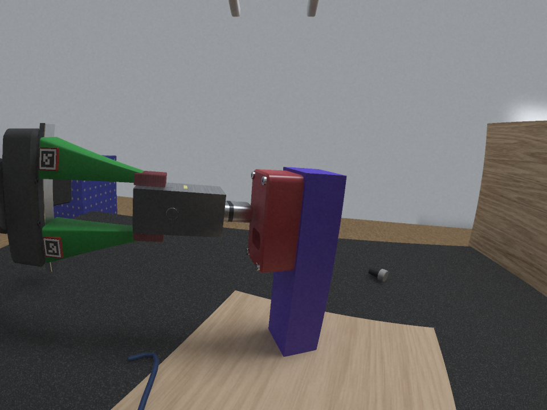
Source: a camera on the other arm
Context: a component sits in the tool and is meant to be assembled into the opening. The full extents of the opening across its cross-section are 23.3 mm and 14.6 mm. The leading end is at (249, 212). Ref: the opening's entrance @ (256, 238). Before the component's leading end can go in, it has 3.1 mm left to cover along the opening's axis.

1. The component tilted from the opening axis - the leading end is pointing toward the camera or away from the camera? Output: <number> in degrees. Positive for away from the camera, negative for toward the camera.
+1
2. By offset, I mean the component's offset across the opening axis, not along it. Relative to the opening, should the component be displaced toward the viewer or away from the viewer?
Toward the viewer
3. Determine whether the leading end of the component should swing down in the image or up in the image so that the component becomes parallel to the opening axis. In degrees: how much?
up, 3 deg
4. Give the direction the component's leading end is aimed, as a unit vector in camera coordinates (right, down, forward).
[0.94, 0.06, 0.35]
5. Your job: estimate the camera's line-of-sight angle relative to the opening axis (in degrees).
74 deg
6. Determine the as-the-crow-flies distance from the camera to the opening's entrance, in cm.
22.3 cm
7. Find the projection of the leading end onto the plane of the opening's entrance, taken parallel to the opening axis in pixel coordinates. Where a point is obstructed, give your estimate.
(252, 212)
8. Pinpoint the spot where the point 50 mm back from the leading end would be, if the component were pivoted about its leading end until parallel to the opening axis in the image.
(190, 212)
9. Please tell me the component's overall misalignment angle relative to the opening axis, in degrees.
3 deg
